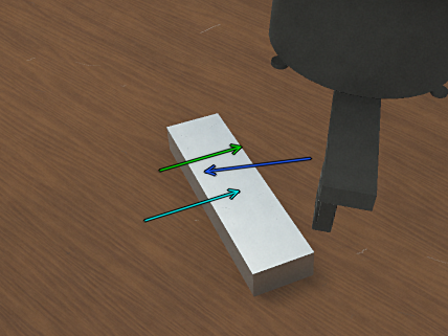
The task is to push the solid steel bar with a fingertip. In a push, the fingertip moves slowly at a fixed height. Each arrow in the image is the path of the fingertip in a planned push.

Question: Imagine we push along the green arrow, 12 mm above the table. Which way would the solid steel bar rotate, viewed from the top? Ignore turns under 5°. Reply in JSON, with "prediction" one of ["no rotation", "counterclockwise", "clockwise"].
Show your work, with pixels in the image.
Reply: The push goes from (160, 170) to (240, 147).
In the image, it goes mostly right.
The center of mass is at (233, 195).
The push's line passes above the center of mass.
Pushing right, above the center of mass, turns it clockwise.
Answer: {"prediction": "clockwise"}
